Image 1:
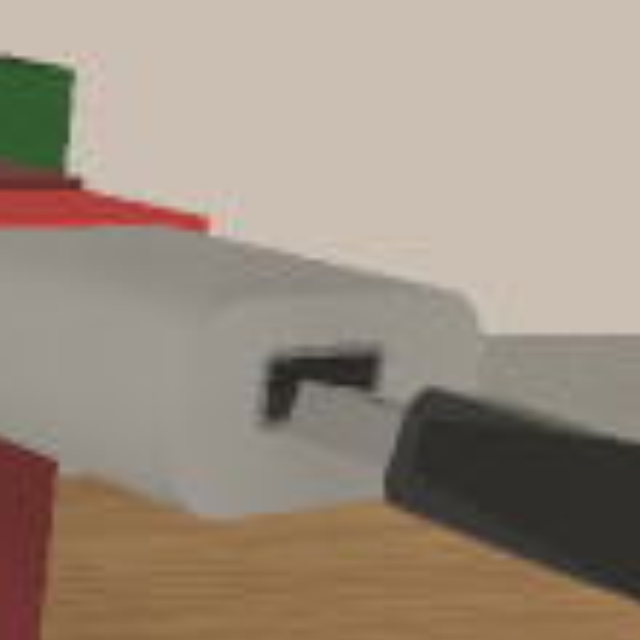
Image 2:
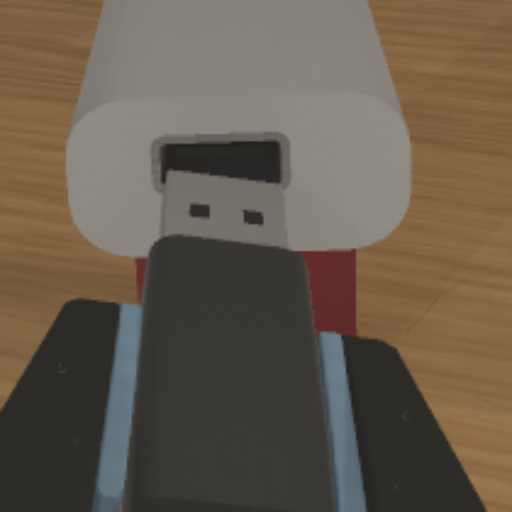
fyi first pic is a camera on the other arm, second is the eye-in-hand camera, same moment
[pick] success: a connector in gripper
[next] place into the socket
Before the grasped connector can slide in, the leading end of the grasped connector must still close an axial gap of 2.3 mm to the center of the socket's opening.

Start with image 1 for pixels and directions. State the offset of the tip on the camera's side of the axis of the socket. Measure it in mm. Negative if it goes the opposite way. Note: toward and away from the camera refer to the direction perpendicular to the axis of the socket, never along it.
-1
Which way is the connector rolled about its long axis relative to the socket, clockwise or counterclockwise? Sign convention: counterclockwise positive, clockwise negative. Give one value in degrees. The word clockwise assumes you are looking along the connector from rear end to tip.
-11
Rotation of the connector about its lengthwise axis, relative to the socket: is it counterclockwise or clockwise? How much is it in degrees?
11° clockwise
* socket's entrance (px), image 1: (322, 386)
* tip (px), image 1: (339, 413)
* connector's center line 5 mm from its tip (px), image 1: (383, 429)
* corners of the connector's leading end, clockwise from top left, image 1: (299, 378), (393, 396), (377, 446), (283, 430)
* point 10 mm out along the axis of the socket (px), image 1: (410, 412)
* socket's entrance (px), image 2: (220, 164)
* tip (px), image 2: (222, 193)
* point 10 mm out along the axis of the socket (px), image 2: (220, 228)
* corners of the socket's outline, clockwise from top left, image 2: (159, 144), (280, 139), (281, 183), (161, 188)
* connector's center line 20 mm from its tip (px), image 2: (224, 356)
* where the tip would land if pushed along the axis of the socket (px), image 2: (222, 179)
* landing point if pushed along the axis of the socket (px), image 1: (319, 407)
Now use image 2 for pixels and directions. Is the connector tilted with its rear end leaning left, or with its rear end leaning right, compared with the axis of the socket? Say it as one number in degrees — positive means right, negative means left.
1
